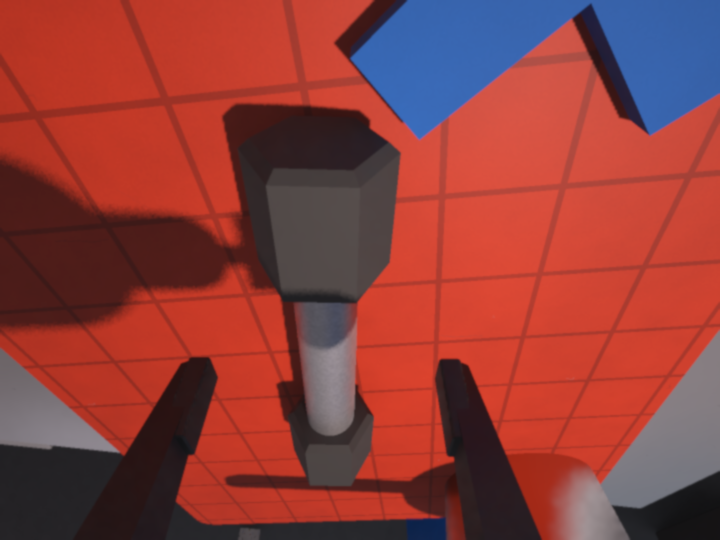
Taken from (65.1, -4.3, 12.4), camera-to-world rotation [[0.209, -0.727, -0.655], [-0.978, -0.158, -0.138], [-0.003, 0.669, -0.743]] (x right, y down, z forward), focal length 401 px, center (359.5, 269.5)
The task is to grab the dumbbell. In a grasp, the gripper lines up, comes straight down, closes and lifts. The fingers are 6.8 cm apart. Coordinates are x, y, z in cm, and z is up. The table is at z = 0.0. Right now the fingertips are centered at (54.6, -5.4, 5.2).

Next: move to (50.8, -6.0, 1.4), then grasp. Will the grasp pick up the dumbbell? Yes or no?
Yes
